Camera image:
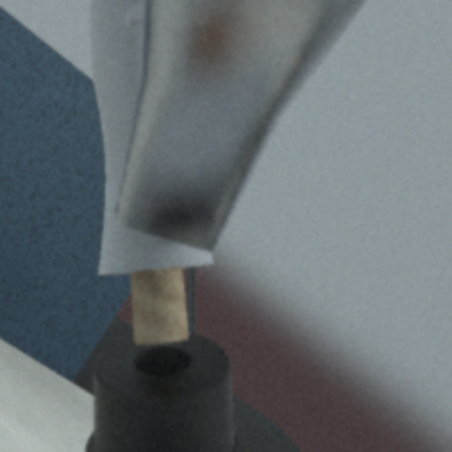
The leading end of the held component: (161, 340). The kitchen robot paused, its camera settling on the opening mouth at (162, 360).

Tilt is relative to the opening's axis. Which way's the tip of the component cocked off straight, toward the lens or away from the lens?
Toward
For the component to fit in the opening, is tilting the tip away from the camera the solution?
Yes
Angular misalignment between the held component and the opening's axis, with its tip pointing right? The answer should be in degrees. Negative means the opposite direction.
+4
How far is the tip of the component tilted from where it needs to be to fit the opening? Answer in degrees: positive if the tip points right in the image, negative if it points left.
+4°
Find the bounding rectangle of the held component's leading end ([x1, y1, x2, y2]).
[136, 337, 187, 344]
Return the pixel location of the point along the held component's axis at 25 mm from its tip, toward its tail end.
(149, 180)
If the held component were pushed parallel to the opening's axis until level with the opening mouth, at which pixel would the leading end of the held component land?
(161, 360)
